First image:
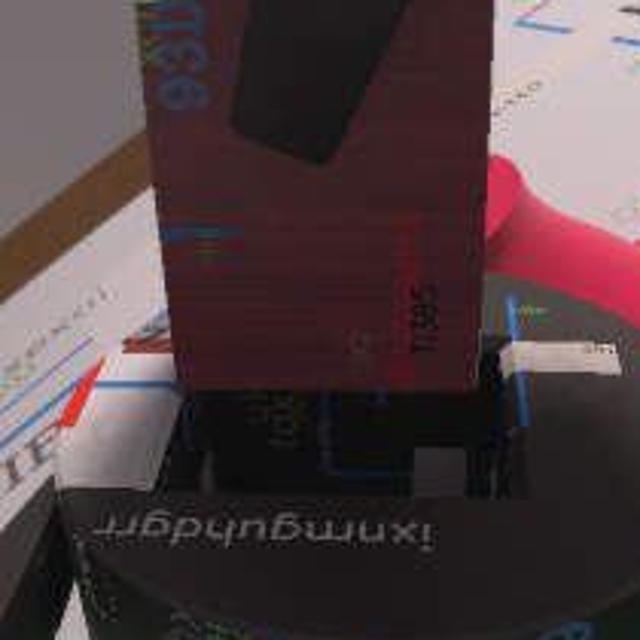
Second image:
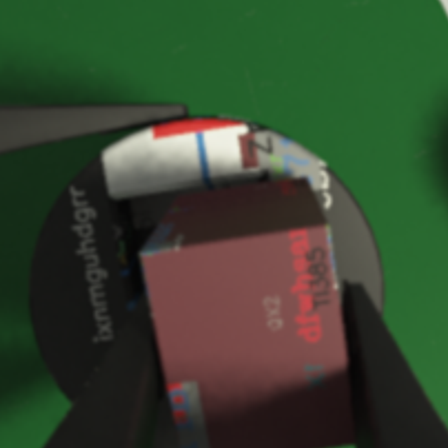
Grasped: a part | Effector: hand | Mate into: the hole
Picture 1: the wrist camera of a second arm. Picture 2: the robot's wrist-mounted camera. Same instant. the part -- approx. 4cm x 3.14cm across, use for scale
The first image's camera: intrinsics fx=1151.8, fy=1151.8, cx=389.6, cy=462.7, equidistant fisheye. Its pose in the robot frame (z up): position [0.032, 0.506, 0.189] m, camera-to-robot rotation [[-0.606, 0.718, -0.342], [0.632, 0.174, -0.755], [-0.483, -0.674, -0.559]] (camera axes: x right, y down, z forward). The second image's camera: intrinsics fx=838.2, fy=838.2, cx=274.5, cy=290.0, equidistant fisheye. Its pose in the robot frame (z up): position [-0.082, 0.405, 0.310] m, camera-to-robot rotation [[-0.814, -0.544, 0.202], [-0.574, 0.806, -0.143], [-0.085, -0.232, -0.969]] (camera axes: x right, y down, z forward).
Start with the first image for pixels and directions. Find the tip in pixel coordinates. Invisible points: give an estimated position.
(333, 329)
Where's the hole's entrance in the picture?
(339, 405)
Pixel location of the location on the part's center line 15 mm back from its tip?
(330, 237)
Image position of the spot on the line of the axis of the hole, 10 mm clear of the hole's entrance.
(338, 341)
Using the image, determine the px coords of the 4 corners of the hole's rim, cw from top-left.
(198, 337), (500, 341), (515, 489), (149, 482)
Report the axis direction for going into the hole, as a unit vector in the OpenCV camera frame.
[0.00, 0.81, 0.58]
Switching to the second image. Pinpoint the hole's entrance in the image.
(202, 276)
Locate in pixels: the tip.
(255, 265)
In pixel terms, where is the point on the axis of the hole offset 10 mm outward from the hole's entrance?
(202, 286)
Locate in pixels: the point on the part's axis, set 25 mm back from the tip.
(254, 291)
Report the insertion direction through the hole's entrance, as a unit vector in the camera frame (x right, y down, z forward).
[-0.07, -0.25, 0.97]
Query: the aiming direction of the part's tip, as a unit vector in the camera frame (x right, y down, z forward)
[-0.02, -0.26, 0.97]
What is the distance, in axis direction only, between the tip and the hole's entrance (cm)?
0.43
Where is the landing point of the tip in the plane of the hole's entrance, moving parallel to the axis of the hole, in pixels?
(254, 261)
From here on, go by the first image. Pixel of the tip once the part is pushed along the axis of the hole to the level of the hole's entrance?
(334, 355)
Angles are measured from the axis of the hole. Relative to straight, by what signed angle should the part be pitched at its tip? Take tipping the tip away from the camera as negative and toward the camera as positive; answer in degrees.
+3°
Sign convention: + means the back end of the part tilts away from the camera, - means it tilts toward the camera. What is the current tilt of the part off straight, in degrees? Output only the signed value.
-3
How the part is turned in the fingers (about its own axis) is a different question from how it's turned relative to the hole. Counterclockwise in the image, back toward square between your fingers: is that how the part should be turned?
No
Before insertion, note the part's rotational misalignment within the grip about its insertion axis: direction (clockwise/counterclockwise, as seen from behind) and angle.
Counterclockwise, 10°
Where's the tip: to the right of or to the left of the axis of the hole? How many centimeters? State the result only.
0.06 cm left
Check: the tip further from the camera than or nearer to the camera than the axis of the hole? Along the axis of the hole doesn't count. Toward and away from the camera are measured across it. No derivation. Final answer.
further
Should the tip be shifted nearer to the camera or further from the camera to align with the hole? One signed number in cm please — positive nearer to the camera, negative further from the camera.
1.35
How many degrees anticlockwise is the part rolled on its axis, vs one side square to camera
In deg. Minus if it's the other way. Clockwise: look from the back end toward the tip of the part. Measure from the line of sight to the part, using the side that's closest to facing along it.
-5
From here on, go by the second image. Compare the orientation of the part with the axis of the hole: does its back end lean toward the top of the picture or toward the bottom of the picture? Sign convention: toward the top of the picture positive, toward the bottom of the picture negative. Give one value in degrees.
-1
